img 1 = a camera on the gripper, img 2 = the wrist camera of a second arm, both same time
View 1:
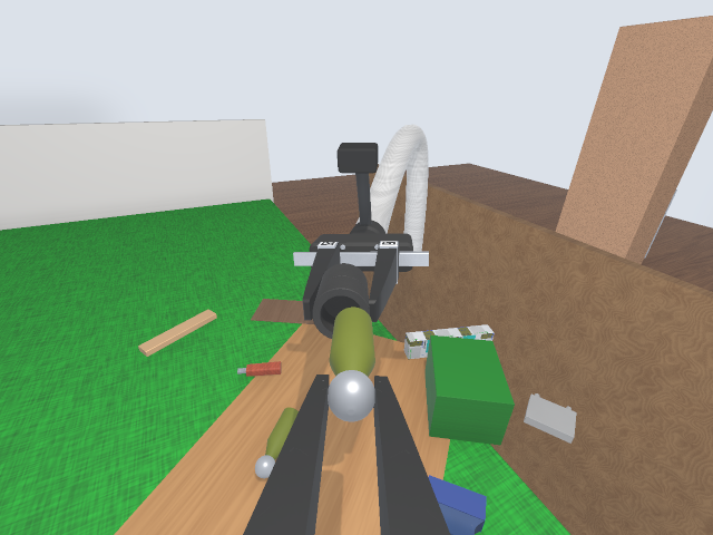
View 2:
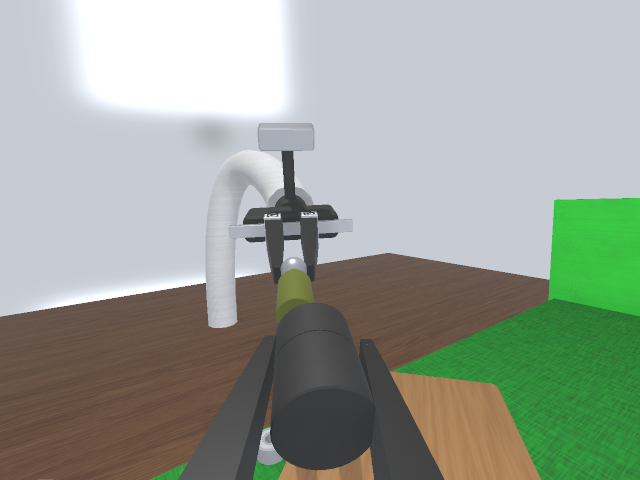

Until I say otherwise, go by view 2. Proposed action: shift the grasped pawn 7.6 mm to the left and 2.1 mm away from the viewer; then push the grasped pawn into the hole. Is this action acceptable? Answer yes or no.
No. That move goes the wrong way. Shift the grasped pawn 7.6 mm to the right and 2.1 mm away from the viewer. Then push it straight in.
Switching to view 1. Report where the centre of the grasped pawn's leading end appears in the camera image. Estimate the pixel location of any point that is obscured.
(353, 324)
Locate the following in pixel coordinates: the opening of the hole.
(341, 315)
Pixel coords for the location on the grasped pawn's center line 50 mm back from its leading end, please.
(351, 377)
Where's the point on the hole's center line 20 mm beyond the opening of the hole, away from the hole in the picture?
(339, 330)
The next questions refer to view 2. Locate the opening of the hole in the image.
(312, 334)
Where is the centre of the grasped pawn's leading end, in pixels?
(296, 316)
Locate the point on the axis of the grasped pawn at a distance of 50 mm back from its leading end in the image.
(294, 277)
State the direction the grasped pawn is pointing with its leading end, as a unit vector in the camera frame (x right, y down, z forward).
[0.10, 0.30, -0.95]
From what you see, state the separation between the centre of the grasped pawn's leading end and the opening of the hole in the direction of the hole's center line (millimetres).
15.0 mm
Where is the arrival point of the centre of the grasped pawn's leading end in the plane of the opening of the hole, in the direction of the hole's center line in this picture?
(296, 332)
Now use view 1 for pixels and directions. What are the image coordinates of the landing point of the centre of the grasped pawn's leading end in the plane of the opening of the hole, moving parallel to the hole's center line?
(353, 312)
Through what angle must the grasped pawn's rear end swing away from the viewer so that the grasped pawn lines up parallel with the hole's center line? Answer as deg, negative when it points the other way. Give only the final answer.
0
